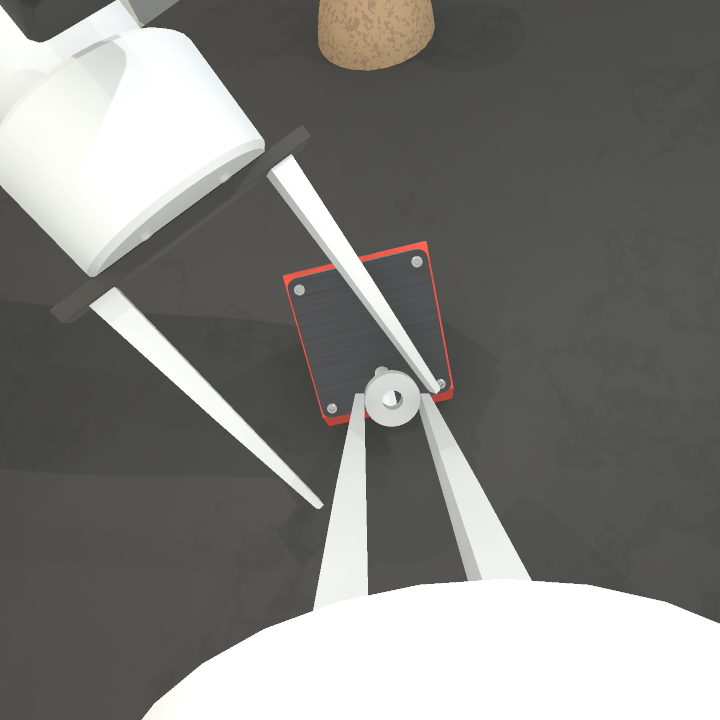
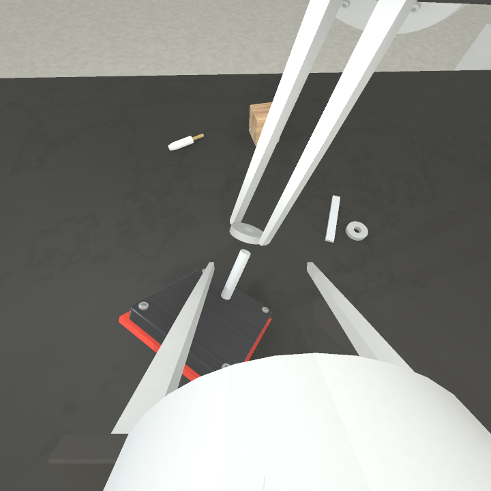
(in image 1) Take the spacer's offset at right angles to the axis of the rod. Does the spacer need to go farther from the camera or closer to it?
Farther from the camera, by 8 mm.

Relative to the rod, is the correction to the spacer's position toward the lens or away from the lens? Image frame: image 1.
Away from the lens

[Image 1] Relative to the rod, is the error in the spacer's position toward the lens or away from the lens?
Toward the lens

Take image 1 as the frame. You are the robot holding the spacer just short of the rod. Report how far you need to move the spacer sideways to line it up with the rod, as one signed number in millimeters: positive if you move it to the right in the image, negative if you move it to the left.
-2 mm

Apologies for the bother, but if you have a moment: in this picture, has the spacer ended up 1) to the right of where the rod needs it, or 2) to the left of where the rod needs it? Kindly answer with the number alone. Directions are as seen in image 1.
1

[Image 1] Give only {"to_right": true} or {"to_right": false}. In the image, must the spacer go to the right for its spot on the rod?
{"to_right": false}

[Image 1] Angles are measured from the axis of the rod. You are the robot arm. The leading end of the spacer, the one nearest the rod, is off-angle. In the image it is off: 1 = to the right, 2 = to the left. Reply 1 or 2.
2

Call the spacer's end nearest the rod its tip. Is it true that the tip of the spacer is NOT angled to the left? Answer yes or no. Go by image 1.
no
